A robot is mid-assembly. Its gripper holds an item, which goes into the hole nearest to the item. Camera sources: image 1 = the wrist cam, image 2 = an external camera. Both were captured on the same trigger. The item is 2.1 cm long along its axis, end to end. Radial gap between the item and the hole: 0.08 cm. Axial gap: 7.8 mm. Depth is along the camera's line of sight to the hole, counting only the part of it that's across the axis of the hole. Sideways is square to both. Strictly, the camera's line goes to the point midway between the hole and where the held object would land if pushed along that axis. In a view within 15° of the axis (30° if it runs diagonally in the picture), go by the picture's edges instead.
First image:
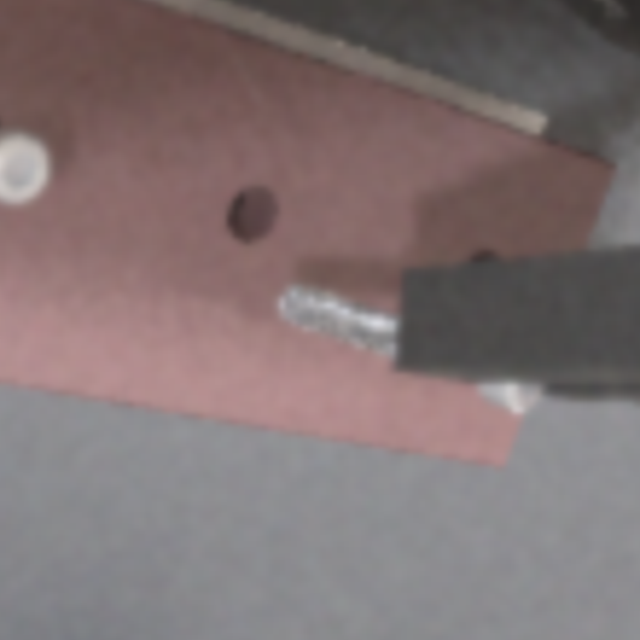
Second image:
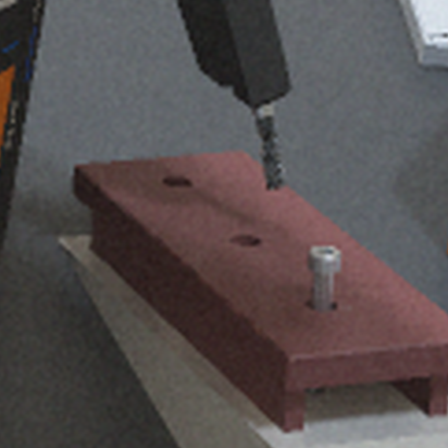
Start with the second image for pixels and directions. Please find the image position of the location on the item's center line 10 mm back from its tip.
(265, 122)

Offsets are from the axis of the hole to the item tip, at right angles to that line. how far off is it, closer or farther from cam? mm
farther, 3 mm

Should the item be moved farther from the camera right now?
No

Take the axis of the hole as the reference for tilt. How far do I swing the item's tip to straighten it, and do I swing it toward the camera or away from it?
11°, away from the camera

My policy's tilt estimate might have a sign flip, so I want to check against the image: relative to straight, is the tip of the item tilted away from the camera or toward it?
The tip is tilted toward the camera.

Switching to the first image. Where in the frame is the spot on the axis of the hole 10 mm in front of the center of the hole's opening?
(324, 253)

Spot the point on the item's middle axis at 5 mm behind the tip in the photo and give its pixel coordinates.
(345, 320)

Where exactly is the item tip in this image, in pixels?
(293, 302)

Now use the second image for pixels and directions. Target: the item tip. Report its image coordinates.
(275, 188)

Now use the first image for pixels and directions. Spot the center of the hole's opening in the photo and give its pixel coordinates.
(253, 214)

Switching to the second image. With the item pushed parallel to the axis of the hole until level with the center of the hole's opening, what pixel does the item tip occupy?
(271, 236)

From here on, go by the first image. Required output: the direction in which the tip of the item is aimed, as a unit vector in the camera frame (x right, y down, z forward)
[-0.86, -0.27, 0.43]

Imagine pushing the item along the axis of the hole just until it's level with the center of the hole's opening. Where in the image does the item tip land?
(239, 270)

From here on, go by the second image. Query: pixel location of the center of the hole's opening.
(245, 240)

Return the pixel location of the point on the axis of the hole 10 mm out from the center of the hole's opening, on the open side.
(250, 177)

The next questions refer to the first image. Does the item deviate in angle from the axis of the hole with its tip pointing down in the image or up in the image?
Down

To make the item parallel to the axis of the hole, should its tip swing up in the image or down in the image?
Up
